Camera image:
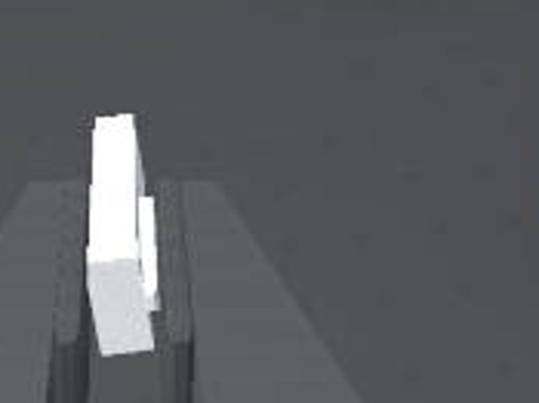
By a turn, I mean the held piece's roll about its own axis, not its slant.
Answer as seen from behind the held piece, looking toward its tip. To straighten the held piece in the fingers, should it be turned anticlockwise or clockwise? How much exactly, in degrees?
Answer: 9° clockwise

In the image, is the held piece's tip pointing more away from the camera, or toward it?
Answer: away
